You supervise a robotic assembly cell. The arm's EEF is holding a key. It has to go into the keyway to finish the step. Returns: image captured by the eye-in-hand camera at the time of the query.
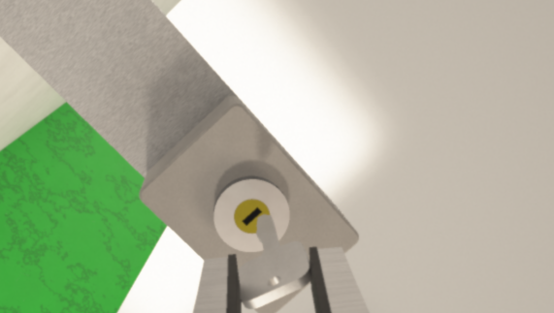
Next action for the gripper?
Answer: Swing the key's tail end 3° right and 7° towards the camera, pivoting on its tip. Turn it 16° counterclockwise, as seen from its tail end. Move the key 3.1 mm left and 1.7 mm away from the camera. Then slide it straight in.

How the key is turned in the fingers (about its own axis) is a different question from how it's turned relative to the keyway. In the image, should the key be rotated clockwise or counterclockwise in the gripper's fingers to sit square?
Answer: clockwise

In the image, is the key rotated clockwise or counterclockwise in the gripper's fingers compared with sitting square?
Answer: counterclockwise
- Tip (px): [261, 218]
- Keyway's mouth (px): [252, 216]
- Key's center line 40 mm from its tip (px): [274, 278]
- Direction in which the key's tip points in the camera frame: [-0.10, -0.42, 0.90]
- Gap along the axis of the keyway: 10.6 mm
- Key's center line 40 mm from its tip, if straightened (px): [277, 261]
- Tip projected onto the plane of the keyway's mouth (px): [258, 209]
